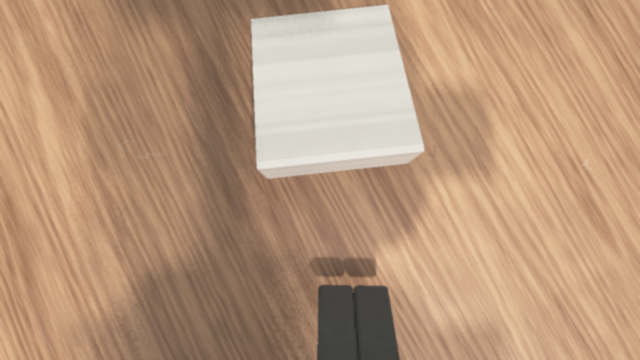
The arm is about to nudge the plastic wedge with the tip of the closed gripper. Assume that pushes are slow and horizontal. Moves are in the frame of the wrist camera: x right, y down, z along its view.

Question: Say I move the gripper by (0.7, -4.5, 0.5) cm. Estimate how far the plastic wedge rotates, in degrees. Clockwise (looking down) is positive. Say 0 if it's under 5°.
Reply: -6

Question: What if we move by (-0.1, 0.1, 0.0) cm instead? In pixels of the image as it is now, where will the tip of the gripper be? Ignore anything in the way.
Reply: (350, 300)

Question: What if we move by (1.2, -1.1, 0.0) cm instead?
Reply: (391, 260)
